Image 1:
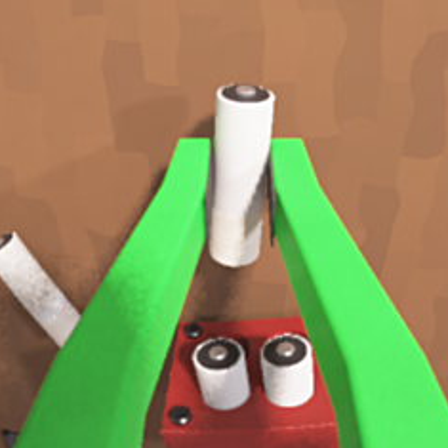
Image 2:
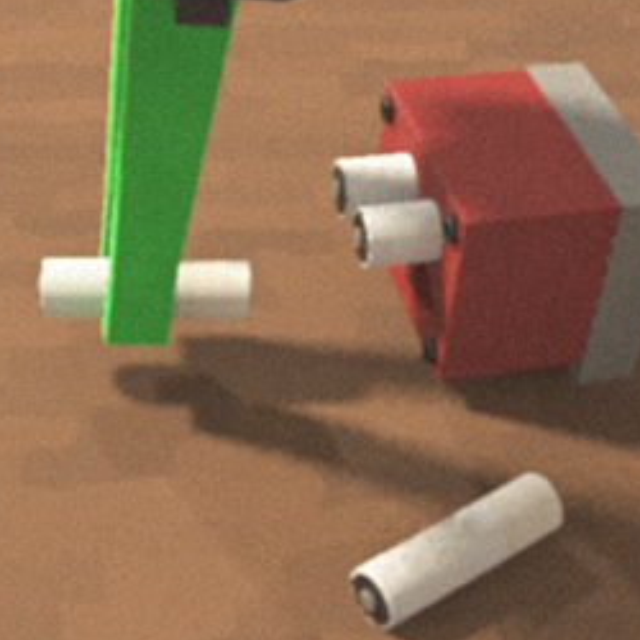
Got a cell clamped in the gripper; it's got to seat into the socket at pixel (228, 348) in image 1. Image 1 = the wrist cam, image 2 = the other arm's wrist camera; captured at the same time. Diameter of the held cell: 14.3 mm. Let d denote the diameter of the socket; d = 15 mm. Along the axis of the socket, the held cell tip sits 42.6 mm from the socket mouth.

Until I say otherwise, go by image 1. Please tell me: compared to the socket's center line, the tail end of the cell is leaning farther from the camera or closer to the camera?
closer
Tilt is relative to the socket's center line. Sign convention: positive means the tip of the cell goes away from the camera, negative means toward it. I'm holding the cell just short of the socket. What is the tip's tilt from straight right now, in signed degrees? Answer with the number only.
2
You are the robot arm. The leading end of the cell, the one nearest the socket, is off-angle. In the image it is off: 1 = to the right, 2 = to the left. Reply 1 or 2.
2
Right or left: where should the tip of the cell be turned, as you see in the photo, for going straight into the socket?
right
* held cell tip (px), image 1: [234, 251]
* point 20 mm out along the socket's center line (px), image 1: [221, 306]
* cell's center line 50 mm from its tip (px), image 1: [245, 93]
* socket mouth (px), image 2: [422, 291]
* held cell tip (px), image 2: [248, 290]
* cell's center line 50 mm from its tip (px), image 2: [43, 289]
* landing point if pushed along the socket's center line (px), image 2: [414, 271]
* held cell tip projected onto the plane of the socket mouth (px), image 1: [248, 349]
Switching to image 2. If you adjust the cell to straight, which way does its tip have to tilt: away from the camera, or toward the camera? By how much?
Away from the camera, 7 degrees
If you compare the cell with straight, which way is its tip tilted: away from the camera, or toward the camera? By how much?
Toward the camera, 7 degrees
